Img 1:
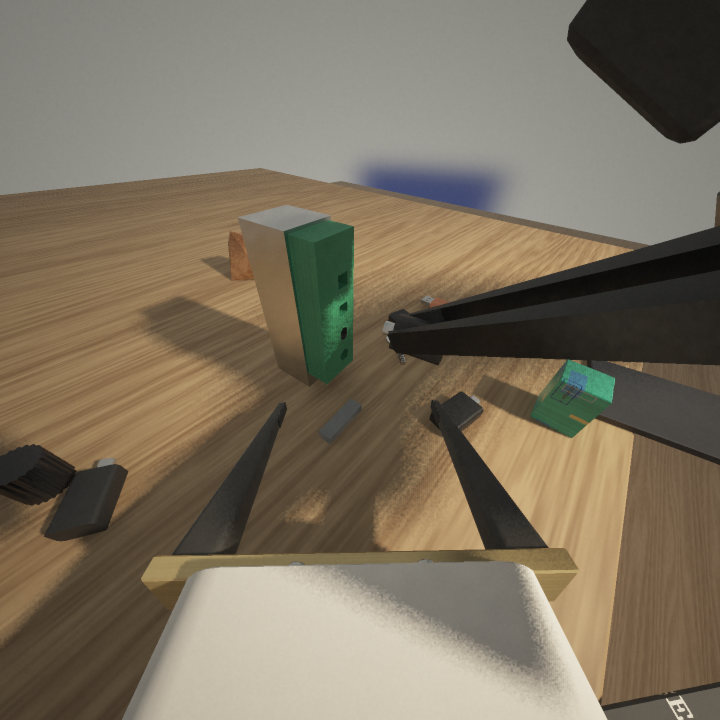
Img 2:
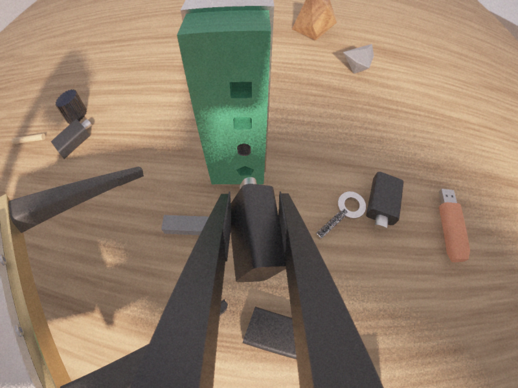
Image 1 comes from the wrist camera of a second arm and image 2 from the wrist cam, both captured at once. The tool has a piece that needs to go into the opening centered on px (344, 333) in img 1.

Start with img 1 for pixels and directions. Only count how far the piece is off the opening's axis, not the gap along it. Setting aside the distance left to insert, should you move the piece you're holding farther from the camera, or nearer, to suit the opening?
Farther

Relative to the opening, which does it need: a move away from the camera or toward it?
away

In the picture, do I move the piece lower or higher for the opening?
Move it lower in the picture.

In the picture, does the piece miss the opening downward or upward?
It misses upward in the picture.
